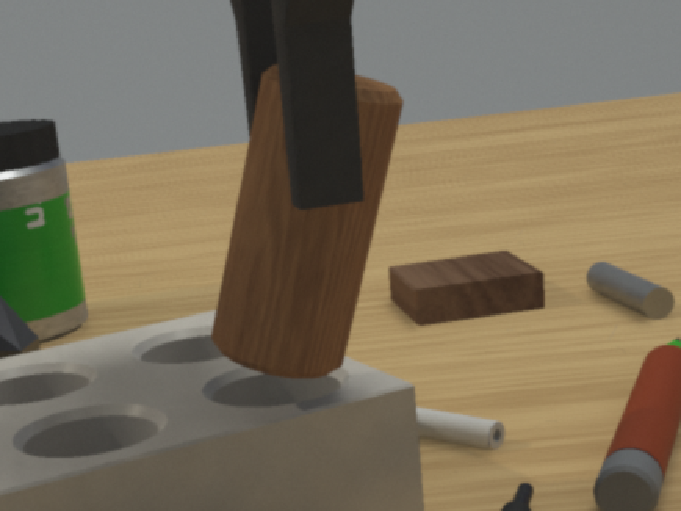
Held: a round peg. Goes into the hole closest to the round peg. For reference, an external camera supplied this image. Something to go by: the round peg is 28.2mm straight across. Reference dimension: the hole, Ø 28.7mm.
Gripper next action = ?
Tilt the round peg's back end 17° left and 3° farther from the camera, pivoting on its tip. Move the round peg 0.6 mm left and 13.1 mm farther from the camera. Then push it straight in.
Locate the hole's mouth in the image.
(275, 382)
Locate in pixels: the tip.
(275, 356)
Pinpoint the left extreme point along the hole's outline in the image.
(211, 389)
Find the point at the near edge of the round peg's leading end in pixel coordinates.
(276, 376)
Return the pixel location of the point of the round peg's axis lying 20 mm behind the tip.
(294, 266)
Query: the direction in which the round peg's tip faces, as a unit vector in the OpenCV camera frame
[-0.18, 0.92, 0.34]
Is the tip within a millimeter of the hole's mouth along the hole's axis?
No
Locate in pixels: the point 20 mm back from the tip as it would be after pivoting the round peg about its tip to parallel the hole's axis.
(265, 263)
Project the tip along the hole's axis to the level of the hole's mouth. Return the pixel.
(280, 400)
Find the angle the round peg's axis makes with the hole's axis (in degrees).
18
